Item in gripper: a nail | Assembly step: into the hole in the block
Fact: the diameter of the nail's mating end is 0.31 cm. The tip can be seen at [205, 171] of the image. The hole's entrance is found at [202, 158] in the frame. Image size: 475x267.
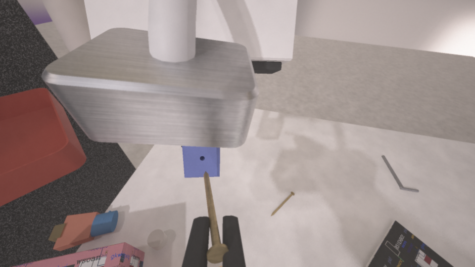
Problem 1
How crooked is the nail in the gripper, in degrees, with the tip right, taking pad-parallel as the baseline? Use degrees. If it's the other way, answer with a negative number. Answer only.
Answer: -10
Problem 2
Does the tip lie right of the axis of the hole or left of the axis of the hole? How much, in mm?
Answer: Right, 4 mm
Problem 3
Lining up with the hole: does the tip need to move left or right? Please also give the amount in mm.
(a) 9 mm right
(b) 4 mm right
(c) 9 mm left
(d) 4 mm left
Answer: d
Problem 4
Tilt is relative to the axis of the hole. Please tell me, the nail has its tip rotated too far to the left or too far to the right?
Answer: Too far to the left.
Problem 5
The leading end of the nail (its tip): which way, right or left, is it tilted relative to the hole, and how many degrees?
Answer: Left, 10°
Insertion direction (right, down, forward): [-0.09, -0.26, 0.96]
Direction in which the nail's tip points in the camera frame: [-0.26, -0.27, 0.93]
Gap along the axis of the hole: 19 mm
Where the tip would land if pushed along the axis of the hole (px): [208, 158]
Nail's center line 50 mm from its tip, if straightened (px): [189, 247]
